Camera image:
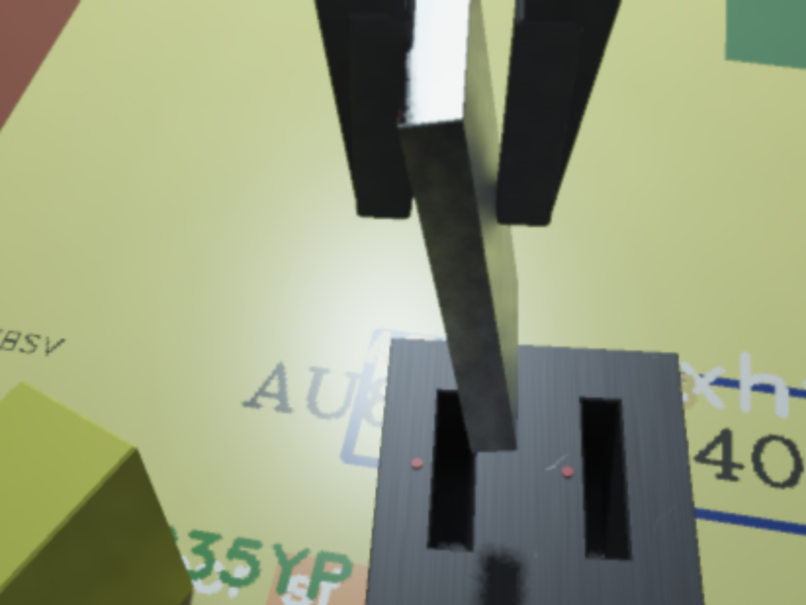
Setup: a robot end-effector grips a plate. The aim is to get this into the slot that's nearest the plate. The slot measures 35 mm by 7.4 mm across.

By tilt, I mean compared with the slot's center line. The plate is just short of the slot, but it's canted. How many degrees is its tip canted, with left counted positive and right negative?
-11°
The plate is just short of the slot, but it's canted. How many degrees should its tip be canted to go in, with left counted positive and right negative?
+11°
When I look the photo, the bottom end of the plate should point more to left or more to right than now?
left
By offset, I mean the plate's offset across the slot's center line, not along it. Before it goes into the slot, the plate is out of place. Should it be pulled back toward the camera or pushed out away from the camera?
Pushed out
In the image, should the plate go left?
Yes
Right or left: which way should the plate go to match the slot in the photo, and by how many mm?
Left, 5.6 mm
